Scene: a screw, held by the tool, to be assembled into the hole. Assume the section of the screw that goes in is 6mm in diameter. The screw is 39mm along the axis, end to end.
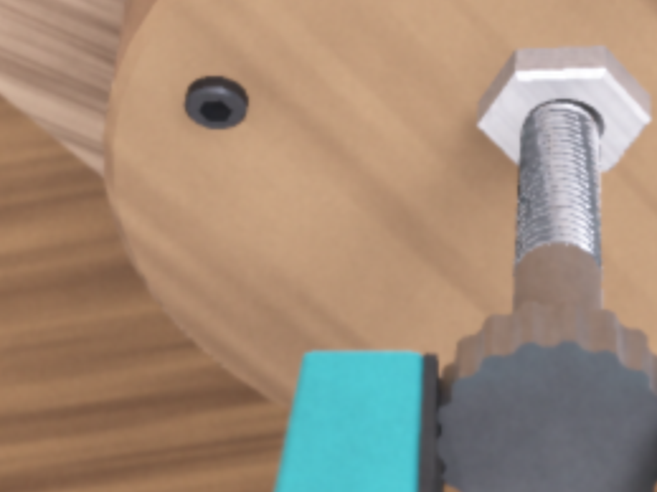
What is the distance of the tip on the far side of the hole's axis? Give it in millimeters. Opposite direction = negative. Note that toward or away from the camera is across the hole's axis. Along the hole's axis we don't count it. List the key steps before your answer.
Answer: Tip at (559, 136), hole at (564, 126)
Gap along the axis ≈ 3.9 mm
Pushed straight in, it lands at (559, 97)
Its miss has a component of 28.7 px towards the camera
Scale that way ≈ 8.97 px/mm
Offset = 28.7 / 8.97 = 3.2 mm
=> -3.2

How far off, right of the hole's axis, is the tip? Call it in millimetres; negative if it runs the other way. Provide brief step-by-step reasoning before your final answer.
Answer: Tip at (559, 136), hole at (564, 126)
Gap along the axis ≈ 3.9 mm
Pushed straight in, it lands at (559, 97)
Its miss has a component of 4.3 px left
Scale that way ≈ 13.24 px/mm
Offset = 4.3 / 13.24 = 0.3 mm
=> -0.3

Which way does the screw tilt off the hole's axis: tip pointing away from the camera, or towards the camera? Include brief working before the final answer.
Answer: If it were straight, the screw would be seen about 48° from end-on
It's seen about 27° from end-on
Its back end leans 48 - 27 = 21° towards the camera, so its tip points away from the camera
=> Away
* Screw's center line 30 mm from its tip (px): (556, 356)
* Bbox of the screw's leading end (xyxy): [520, 101, 598, 170]
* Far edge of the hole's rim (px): (564, 153)
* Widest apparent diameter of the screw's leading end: 78 px
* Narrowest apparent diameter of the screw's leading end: 69 px
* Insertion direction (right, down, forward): [0.00, -0.79, 0.61]
